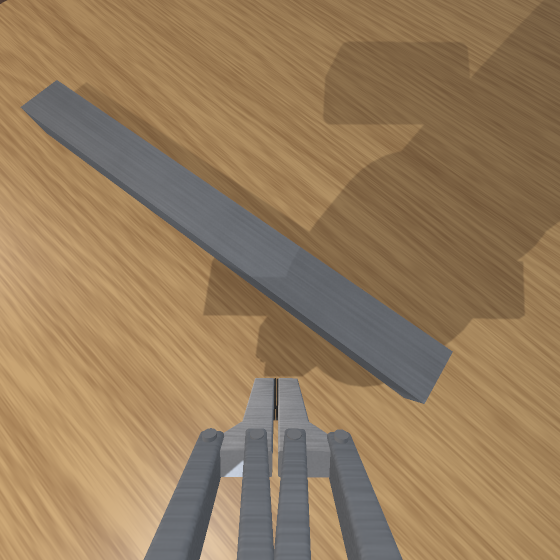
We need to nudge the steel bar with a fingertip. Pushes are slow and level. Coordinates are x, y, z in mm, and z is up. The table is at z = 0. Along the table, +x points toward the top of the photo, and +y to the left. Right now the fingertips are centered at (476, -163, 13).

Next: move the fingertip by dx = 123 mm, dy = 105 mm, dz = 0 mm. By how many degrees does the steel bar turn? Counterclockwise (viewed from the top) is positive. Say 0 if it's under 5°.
0

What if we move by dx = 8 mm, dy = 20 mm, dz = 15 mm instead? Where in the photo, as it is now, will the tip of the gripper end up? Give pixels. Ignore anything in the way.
(230, 370)

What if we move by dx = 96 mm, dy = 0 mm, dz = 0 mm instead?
(276, 208)
